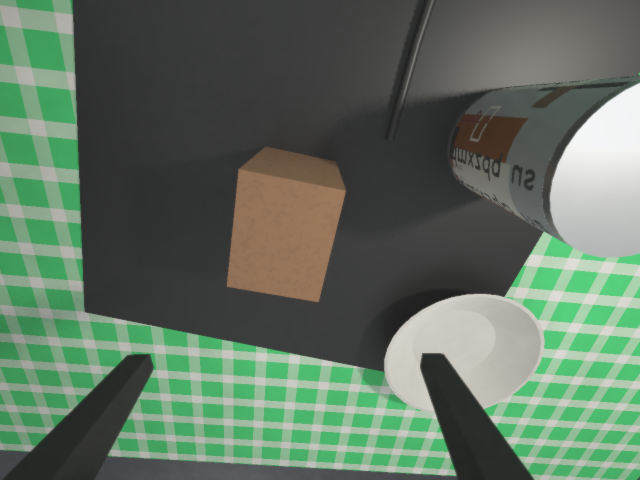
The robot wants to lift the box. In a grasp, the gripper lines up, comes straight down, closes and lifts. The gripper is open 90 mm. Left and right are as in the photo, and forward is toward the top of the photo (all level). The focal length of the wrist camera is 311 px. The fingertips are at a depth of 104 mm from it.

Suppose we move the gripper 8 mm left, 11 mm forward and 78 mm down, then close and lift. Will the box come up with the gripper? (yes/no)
yes

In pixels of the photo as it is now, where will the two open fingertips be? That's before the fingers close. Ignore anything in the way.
[202, 238] and [365, 237]

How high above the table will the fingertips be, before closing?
76 mm

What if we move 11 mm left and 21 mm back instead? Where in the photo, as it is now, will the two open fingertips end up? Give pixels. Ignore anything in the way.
[134, 404] and [383, 403]
